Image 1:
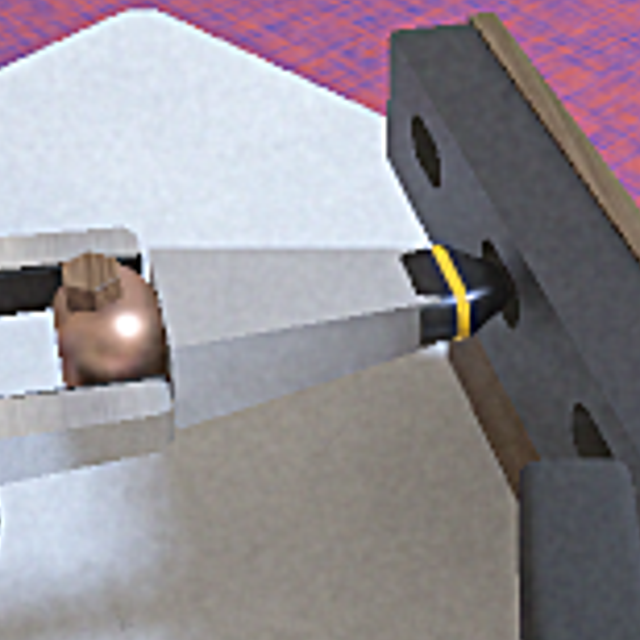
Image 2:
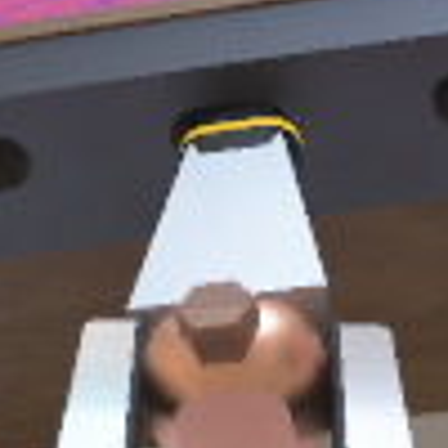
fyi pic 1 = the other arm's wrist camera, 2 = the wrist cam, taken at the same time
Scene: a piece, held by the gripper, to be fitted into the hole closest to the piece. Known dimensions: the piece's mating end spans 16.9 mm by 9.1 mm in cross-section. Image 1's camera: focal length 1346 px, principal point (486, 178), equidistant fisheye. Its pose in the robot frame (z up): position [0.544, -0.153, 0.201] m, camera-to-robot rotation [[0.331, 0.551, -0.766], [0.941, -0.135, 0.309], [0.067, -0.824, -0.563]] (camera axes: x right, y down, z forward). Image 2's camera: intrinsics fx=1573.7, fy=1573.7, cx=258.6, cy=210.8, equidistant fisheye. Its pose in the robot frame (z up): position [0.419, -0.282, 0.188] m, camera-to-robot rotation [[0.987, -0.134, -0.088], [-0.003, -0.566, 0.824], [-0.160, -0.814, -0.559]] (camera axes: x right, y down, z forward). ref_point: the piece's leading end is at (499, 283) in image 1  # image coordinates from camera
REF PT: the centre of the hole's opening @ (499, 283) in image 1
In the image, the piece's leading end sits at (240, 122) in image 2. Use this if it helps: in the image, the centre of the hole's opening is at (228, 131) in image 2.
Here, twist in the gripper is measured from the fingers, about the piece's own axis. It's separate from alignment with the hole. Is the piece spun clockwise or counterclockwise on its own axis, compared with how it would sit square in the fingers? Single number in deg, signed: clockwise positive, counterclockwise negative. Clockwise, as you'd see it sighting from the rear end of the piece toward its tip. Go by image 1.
-10
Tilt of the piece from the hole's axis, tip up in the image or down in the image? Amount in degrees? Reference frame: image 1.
0°
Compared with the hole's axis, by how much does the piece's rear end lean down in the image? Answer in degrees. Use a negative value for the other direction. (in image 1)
0
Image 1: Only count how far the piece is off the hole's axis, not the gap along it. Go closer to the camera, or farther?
Farther.
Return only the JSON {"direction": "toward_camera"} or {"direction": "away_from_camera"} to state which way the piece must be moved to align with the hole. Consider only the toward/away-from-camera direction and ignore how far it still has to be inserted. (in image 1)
{"direction": "away_from_camera"}
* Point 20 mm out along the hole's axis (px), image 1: (372, 304)
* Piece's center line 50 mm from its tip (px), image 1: (167, 335)
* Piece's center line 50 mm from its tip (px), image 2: (237, 344)
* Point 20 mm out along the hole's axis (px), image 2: (226, 210)
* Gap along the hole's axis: 0.9 mm
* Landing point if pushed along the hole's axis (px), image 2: (241, 118)
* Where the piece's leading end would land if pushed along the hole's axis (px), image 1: (505, 283)
